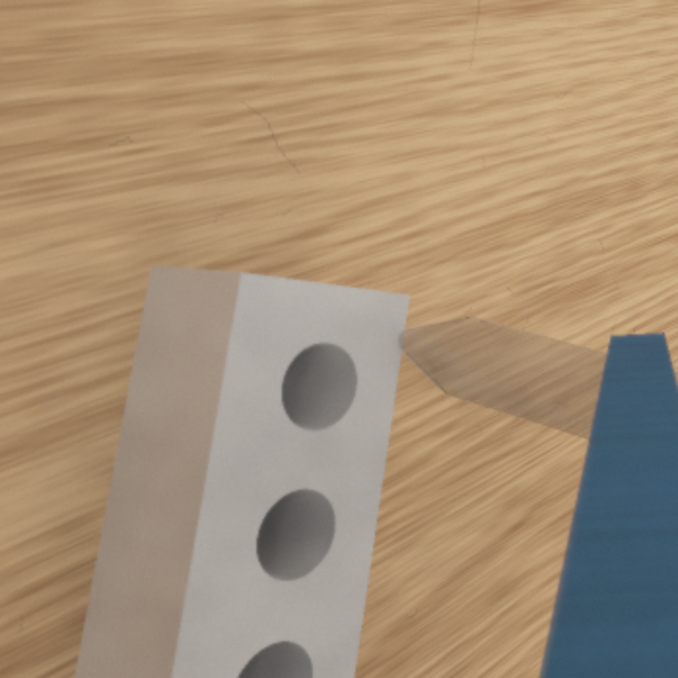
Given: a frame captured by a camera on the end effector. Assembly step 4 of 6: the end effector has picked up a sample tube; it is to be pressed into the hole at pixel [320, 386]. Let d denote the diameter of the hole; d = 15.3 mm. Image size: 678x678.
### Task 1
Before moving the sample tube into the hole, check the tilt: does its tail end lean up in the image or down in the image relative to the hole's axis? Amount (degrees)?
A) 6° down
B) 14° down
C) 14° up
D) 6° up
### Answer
A

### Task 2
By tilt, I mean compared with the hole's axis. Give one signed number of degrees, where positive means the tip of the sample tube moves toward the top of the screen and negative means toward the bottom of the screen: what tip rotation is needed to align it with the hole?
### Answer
-6

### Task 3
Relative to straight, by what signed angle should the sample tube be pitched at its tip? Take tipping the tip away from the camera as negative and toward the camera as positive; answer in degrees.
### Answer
-17°

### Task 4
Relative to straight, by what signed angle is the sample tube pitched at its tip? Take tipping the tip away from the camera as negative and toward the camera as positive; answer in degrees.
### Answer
+17°

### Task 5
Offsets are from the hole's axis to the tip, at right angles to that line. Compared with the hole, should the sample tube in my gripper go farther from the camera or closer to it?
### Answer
It should go closer to the camera.

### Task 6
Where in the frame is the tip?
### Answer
[404, 339]

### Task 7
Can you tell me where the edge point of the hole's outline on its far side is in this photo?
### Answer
[356, 391]

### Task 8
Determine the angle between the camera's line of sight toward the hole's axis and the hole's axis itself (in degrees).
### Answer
35

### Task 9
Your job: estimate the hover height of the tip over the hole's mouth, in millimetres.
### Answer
1.9

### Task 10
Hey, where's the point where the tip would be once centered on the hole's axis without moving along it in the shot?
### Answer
[326, 387]

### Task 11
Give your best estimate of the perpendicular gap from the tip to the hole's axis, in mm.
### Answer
18.0
